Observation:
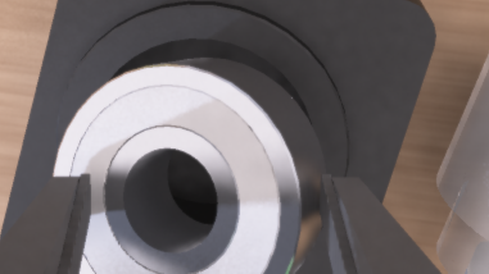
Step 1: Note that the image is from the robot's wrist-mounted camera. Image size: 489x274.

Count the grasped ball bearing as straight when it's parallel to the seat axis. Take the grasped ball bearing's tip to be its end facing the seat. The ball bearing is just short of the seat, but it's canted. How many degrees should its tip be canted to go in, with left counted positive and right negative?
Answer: +18°

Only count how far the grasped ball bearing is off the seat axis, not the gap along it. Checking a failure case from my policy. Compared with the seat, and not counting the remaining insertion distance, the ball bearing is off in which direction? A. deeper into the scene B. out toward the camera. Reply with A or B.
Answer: A

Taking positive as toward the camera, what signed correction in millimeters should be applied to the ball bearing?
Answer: +1.1 mm

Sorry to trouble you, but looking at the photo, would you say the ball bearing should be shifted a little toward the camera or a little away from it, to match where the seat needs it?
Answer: toward

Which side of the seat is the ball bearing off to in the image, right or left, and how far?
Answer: Right, 2.4 mm

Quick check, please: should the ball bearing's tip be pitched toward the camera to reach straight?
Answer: Yes

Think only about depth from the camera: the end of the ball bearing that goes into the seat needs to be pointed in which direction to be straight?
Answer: Toward the camera
